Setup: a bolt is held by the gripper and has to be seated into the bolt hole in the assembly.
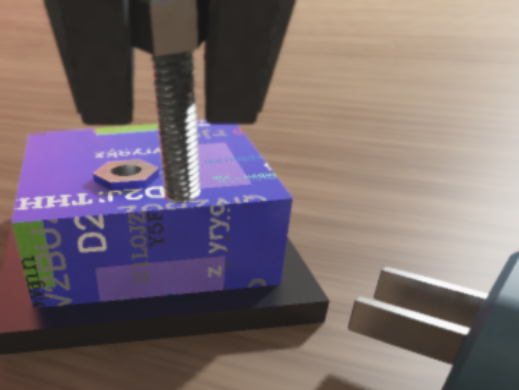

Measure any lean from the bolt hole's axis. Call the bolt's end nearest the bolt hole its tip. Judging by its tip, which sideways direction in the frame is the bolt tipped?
Right

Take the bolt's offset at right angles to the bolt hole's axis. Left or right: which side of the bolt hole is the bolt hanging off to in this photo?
right

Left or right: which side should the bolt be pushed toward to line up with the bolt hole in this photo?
left

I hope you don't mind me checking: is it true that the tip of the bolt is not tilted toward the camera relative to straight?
Yes

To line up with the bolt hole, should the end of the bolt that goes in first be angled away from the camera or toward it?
toward

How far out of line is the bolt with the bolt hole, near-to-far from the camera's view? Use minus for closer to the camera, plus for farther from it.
-28.5 mm

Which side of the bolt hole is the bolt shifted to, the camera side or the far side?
The camera side, 28.5 mm.
